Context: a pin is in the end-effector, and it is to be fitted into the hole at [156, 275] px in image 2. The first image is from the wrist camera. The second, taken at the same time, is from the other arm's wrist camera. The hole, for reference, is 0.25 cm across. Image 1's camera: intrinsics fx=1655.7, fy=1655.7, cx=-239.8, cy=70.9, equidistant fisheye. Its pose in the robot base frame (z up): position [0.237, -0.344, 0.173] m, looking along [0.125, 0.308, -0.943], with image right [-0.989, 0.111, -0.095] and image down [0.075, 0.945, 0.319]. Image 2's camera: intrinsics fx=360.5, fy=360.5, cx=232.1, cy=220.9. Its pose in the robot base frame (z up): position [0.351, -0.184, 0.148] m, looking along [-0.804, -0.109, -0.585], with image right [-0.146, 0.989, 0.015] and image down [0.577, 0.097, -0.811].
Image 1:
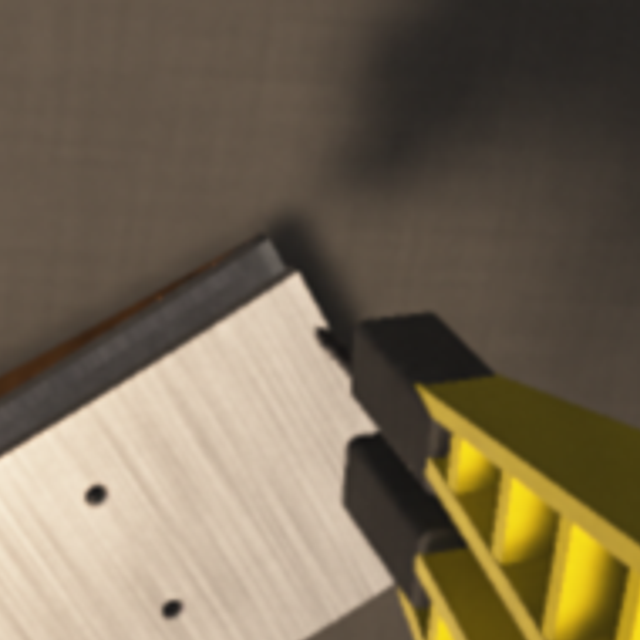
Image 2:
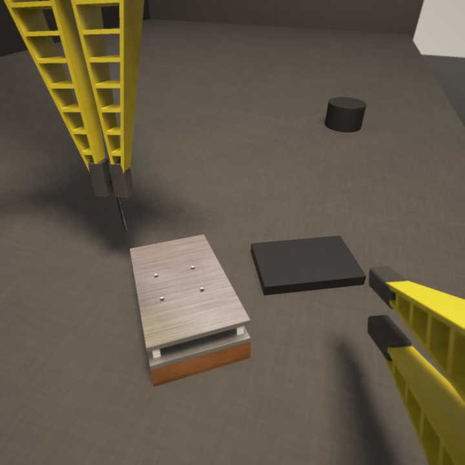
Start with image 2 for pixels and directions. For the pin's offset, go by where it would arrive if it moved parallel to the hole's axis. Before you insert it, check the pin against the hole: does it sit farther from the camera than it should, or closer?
Farther
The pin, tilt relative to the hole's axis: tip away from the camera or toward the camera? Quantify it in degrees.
toward, 1°
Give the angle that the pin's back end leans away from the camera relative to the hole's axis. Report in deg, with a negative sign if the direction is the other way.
1
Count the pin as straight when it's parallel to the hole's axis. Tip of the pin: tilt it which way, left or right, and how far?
2° to the left
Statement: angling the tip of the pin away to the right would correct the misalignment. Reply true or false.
false
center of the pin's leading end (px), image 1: (315,327)
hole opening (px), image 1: (96,495)
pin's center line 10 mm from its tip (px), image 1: (348,362)
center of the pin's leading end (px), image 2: (126,232)
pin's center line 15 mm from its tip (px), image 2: (120,208)
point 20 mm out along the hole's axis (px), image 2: (150,242)
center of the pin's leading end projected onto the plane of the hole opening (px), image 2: (130,250)
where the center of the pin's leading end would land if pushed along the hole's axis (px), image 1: (280,284)
